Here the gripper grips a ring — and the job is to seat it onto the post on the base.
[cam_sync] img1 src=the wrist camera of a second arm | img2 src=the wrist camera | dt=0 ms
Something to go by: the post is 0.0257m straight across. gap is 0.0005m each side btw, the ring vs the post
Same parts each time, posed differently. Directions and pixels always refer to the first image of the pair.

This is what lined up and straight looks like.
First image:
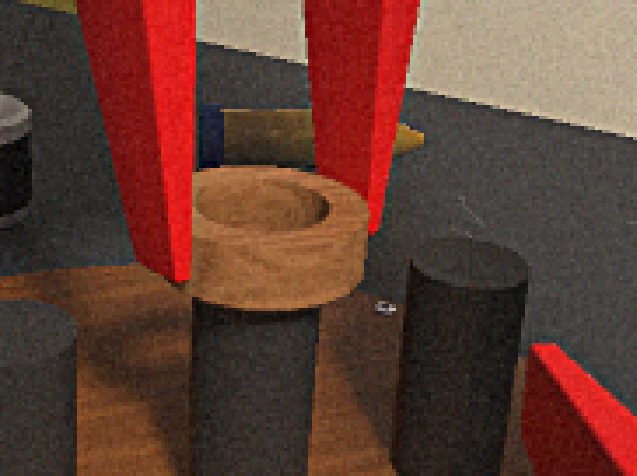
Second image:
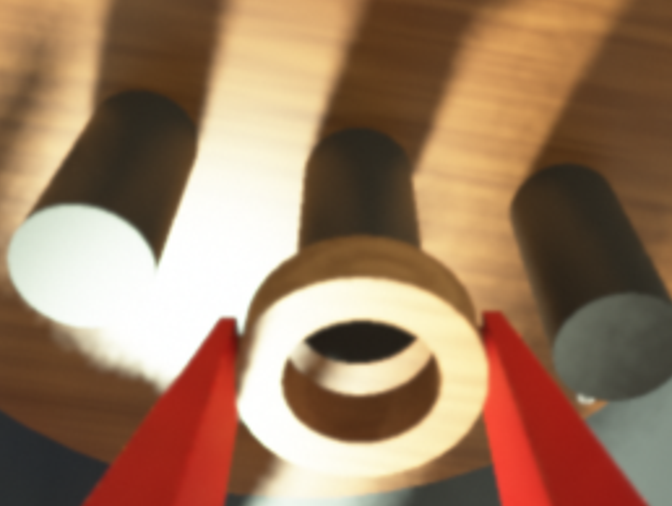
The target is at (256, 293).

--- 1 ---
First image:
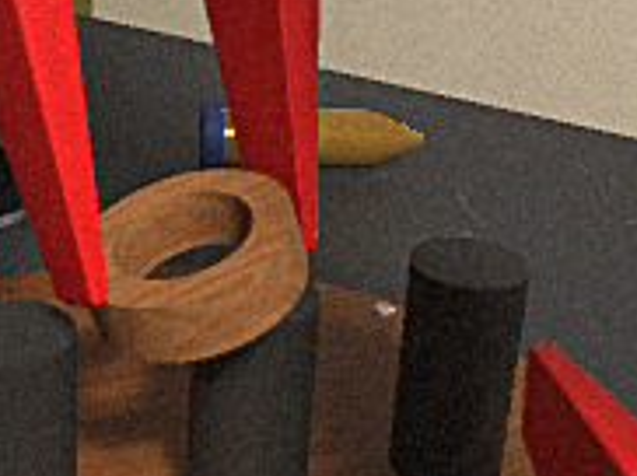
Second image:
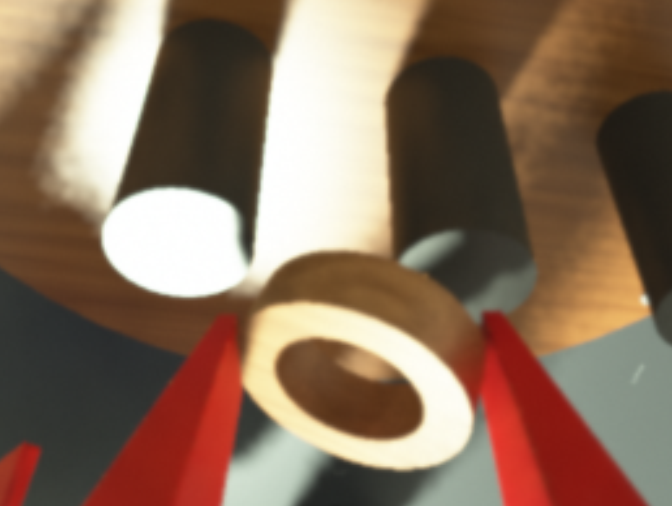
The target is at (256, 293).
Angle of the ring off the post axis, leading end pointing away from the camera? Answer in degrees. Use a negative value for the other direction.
+11

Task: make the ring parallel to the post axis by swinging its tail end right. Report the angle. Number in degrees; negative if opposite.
+17

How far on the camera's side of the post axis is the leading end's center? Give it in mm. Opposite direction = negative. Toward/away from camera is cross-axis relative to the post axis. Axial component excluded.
+13

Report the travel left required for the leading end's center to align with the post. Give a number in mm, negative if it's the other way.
-11
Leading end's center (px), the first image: (200, 286)
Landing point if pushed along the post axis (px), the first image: (198, 323)
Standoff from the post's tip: 8 mm

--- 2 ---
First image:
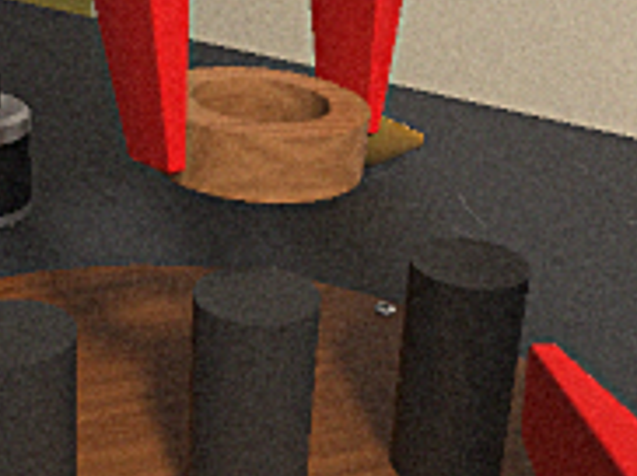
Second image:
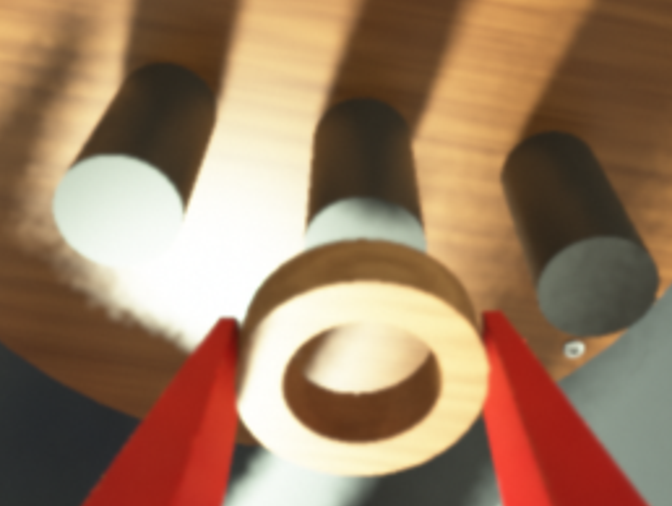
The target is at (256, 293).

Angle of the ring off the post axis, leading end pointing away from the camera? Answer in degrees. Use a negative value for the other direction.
0

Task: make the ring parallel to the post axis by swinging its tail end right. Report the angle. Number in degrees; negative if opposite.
-3

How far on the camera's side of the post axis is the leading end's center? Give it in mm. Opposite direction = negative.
0

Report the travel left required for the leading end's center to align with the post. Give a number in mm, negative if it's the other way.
-2
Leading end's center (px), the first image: (254, 160)
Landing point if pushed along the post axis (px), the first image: (247, 292)
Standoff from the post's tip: 28 mm

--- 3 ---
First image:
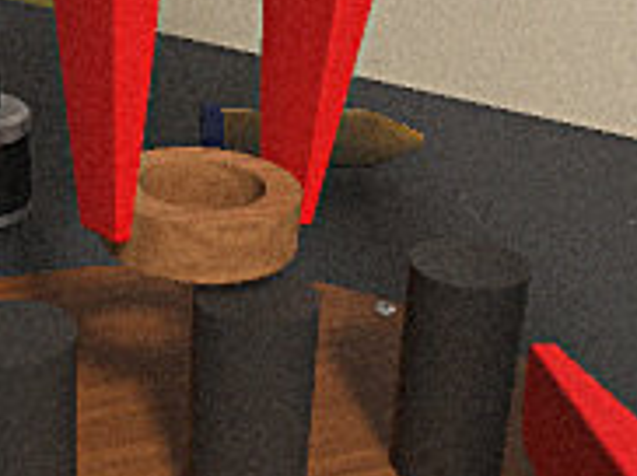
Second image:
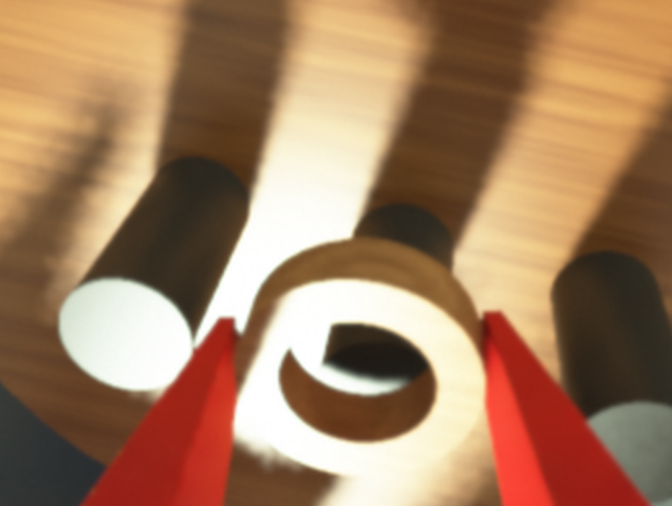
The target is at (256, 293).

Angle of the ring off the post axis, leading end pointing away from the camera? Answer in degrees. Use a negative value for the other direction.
+1

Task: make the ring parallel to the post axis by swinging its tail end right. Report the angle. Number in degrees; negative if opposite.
-2

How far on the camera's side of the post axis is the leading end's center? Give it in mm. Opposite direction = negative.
-14

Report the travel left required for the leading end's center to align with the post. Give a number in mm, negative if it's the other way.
-13
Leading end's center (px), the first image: (198, 238)
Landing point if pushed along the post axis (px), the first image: (197, 261)
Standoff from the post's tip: 5 mm

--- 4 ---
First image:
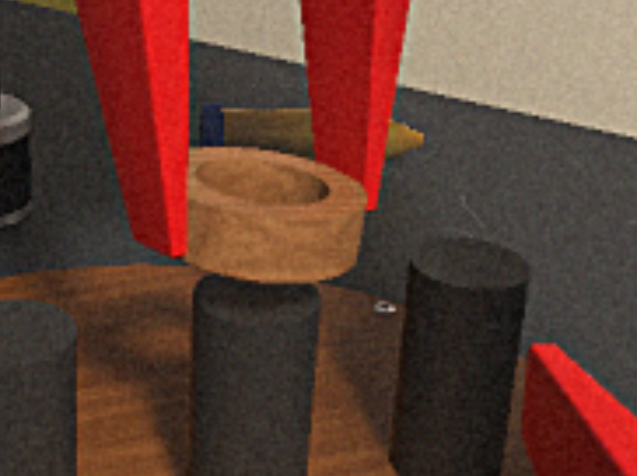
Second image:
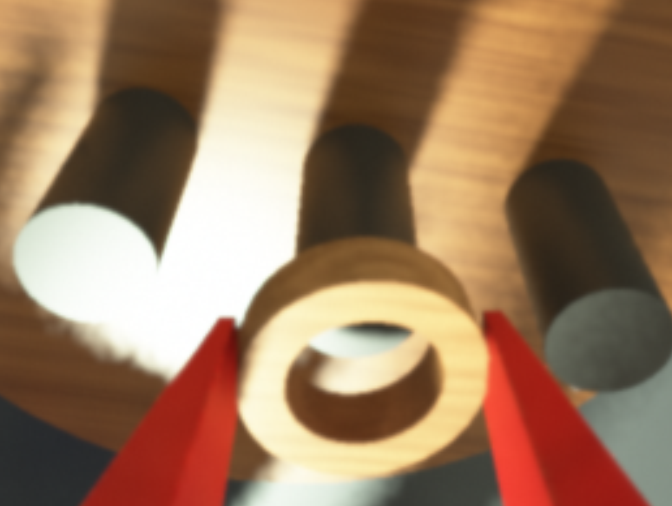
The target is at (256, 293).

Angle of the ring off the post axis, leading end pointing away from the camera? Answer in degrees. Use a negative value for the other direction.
-3

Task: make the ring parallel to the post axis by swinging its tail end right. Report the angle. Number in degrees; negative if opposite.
-5

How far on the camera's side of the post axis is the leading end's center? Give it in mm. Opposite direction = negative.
-2

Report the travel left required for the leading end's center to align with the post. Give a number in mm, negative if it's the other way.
-1
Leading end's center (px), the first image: (253, 239)
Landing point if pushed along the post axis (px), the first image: (250, 289)
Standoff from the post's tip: 11 mm
